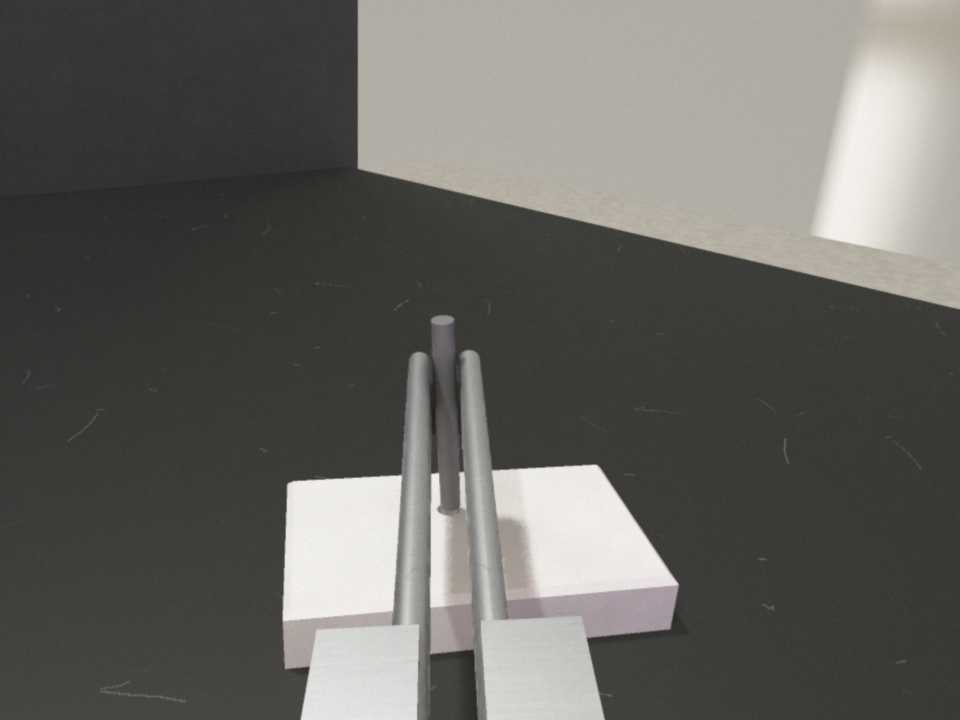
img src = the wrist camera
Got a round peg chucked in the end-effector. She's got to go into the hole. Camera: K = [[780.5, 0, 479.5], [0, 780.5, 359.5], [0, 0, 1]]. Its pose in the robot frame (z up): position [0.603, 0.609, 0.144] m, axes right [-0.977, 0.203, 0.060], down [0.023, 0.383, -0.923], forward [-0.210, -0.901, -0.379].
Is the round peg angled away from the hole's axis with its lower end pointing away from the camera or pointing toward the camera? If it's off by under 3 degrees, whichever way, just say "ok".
away
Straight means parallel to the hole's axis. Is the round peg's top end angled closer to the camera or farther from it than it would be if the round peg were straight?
It's angled closer to the camera.
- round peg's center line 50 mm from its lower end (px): (443, 351)
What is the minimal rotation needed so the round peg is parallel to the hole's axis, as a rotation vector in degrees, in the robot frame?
[4, -5, 0]
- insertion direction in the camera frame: [-0.06, 0.92, 0.38]
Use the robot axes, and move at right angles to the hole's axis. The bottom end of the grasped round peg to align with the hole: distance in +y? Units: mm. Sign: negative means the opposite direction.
-0.6
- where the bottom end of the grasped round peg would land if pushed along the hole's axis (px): (450, 510)
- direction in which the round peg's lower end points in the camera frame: [0.02, 0.89, 0.46]
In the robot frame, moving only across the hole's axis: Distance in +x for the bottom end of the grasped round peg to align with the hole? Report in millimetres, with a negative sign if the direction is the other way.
0.4
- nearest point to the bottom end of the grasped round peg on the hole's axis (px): (448, 503)
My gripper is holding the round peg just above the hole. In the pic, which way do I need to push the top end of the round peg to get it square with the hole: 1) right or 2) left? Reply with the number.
1
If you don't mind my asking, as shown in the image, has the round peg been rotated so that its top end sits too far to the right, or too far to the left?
Its top end sits 4° too far to the left.
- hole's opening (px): (448, 509)
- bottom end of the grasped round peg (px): (450, 504)
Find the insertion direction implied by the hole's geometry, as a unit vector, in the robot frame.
[0.00, 0.00, -1.00]
